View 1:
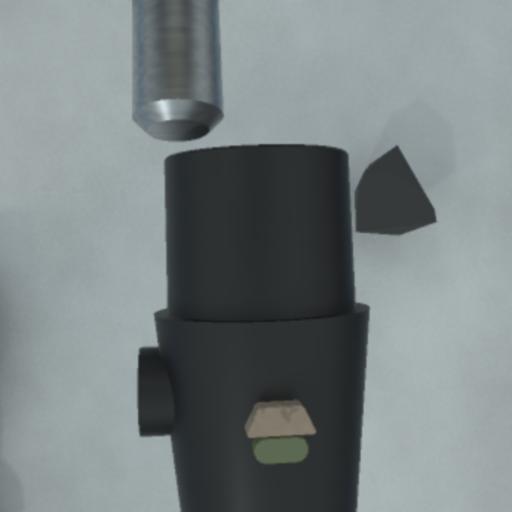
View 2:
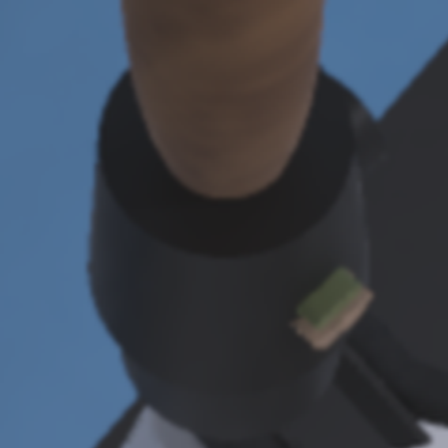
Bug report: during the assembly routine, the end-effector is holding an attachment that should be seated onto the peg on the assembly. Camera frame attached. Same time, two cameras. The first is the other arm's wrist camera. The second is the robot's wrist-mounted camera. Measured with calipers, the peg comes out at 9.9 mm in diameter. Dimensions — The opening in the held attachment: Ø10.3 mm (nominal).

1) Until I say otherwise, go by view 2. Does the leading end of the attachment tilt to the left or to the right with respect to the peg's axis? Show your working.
Leading end at [231, 333]
50 mm back along its center line: [224, 55]
If it were straight, that would be at [341, 168]
The difference has a component of 116.3 px to the left
At about 15.43 px/mm, that's 116.3 / 15.43 = 7.5 mm
Its rear end leans asin(7.5 / 50) = 9° that way, so its leading end points to the right
Answer: right
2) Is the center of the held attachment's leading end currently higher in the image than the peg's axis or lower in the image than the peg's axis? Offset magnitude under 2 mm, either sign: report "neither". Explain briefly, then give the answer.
Leading end at [231, 333], peg at [310, 296]
Gap along the axis ≈ 2.2 mm
Pushed straight on, it lands at [227, 338]
Its miss has a component of 45.9 px toward the bottom of the picture
Scale that way ≈ 10.6 px/mm
Offset = 45.9 / 10.6 = 4.3 mm
Answer: lower
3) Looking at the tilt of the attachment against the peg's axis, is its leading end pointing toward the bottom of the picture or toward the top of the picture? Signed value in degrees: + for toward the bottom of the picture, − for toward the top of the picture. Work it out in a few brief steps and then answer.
Leading end at [231, 333]
50 mm back along its center line: [224, 55]
If it were straight, that would be at [341, 168]
The difference has a component of 109.8 px toward the top of the picture
At about 14.88 px/mm, that's 109.8 / 14.88 = 7.4 mm
Its rear end leans asin(7.4 / 50) = 9° that way, so its leading end points toward the bottom of the picture
Answer: 9
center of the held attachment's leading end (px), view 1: [256, 156]
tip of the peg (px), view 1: [178, 131]
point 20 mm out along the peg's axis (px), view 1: [182, 321]
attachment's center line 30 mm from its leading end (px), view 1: [266, 437]
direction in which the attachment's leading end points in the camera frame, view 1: [-0.03, -0.99, 0.10]
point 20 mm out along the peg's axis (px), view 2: [354, 241]
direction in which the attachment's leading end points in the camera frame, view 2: [-0.07, 0.38, 0.92]
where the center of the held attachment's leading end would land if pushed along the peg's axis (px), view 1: [254, 137]
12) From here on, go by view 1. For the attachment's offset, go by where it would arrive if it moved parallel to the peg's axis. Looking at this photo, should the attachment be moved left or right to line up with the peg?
It should be moved left.
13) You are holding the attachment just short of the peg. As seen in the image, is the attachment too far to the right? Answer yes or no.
Yes
